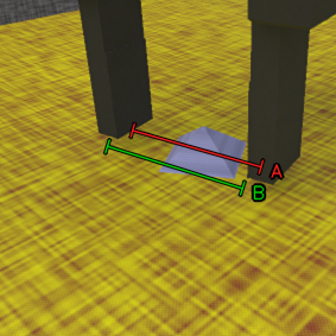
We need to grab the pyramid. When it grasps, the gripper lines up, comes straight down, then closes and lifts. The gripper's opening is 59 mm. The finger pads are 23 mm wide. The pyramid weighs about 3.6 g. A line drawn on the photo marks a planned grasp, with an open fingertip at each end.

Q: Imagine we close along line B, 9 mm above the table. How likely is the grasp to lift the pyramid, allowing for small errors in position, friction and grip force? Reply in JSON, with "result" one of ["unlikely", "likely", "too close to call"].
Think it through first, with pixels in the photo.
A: Open fingertips: (107, 146) and (242, 188)
Way in: clear.
Between the pads: nothing. They close 5 mm short of it.
Answer: {"result": "unlikely"}
